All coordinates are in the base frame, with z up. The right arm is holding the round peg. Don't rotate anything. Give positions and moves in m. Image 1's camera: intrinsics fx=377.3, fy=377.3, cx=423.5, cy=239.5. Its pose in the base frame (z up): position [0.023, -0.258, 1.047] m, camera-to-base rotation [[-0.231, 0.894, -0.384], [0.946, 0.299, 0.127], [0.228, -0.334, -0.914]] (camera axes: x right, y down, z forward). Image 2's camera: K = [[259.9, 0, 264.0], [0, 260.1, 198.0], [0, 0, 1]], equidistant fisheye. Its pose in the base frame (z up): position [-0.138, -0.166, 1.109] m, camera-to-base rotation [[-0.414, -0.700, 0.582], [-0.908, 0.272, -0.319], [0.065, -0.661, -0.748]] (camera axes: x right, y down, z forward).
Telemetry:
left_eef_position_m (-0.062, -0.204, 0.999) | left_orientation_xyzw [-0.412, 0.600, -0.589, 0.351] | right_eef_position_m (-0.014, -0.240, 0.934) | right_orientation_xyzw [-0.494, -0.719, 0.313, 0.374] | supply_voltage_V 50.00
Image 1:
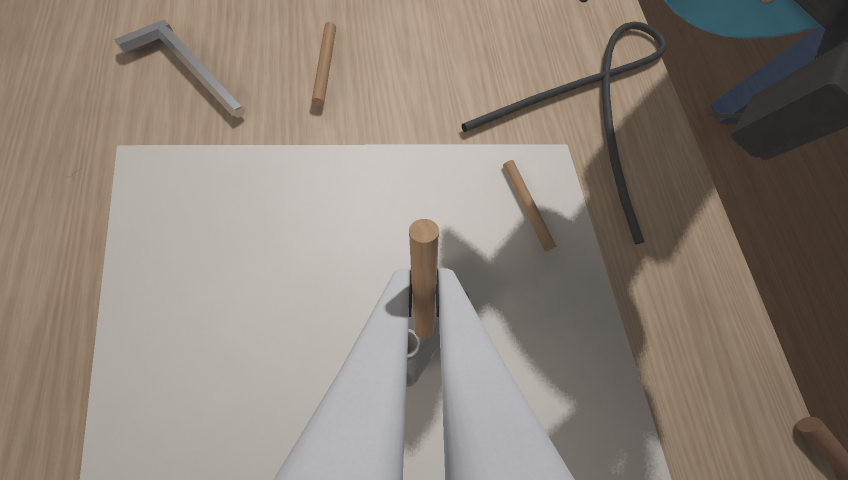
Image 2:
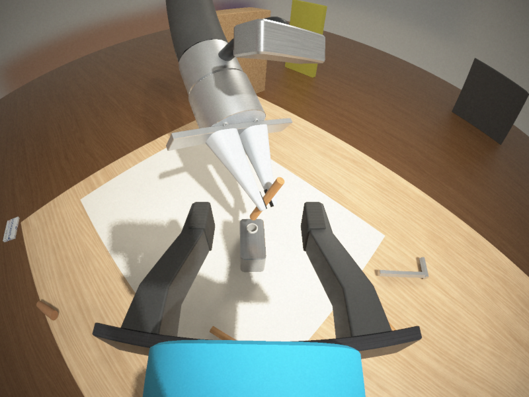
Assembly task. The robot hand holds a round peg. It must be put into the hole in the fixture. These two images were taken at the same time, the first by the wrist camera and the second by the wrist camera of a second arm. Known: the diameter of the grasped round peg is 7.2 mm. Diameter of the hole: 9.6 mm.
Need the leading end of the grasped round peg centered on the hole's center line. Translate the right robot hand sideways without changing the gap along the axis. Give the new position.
(-0.011, -0.241, 0.934)

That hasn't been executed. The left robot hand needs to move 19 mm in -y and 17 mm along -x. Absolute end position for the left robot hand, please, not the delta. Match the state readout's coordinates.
(-0.079, -0.223, 0.999)
